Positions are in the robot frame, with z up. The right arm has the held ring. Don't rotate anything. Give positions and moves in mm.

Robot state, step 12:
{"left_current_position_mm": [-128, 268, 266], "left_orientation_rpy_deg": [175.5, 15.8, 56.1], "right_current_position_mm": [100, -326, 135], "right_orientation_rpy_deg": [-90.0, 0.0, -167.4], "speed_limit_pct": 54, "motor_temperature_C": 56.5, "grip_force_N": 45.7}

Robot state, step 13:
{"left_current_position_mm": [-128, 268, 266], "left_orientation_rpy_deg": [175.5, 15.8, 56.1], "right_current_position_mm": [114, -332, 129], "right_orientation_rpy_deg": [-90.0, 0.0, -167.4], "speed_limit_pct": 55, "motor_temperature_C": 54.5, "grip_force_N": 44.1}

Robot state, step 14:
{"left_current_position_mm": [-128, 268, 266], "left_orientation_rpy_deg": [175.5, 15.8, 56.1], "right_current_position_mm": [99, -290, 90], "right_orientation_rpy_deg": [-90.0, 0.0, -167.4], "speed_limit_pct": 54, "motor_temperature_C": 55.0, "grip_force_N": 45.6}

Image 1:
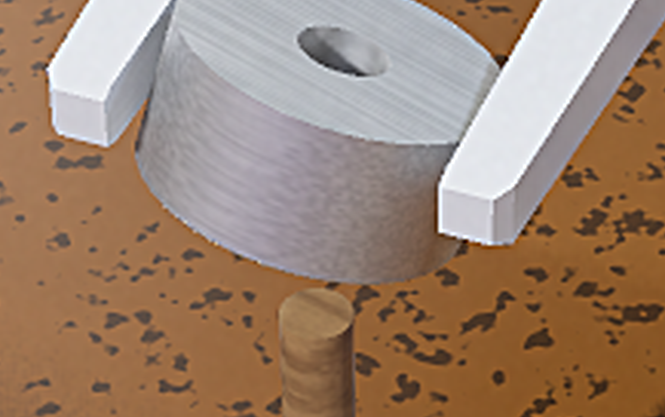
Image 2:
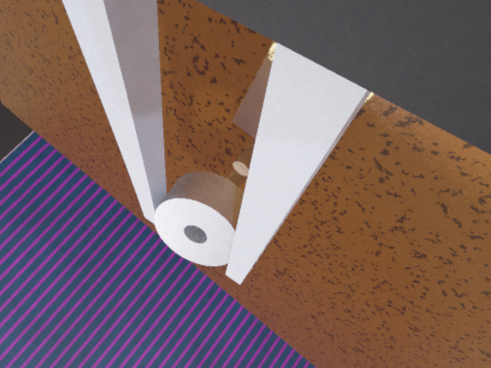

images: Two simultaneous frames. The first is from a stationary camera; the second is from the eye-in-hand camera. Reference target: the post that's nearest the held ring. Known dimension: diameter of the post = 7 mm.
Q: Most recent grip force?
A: 45.6 N

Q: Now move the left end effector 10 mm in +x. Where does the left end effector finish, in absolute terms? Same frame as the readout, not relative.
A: [-118, 268, 266]
